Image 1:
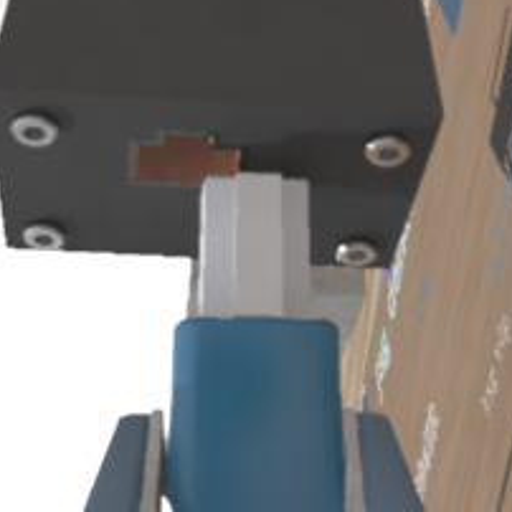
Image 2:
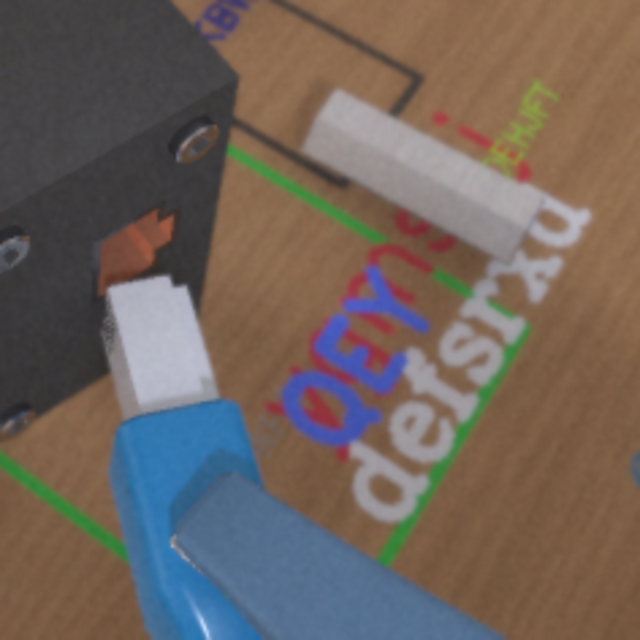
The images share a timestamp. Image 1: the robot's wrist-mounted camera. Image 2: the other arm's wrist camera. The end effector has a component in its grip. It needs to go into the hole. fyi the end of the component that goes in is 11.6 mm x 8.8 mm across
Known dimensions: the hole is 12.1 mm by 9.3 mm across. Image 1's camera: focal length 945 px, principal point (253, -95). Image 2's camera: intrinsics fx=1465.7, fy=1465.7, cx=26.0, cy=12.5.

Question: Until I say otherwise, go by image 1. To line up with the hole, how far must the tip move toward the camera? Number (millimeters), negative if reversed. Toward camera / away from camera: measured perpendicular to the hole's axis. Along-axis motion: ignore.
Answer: 0.5

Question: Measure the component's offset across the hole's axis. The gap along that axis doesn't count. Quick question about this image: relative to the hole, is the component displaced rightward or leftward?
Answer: It's displaced rightward.

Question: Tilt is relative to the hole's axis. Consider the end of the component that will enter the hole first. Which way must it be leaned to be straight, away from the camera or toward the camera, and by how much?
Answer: Away from the camera, 21°

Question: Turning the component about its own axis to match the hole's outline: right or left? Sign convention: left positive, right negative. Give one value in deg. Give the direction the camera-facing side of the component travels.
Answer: 1
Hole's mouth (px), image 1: (186, 165)
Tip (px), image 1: (253, 183)
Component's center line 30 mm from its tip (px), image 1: (252, 485)
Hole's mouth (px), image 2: (127, 254)
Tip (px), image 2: (134, 303)
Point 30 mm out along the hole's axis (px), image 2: (313, 492)
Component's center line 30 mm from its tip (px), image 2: (211, 586)
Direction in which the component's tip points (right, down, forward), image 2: [-0.21, -0.79, 0.58]
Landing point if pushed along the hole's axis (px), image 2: (123, 290)
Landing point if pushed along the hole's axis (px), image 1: (253, 169)
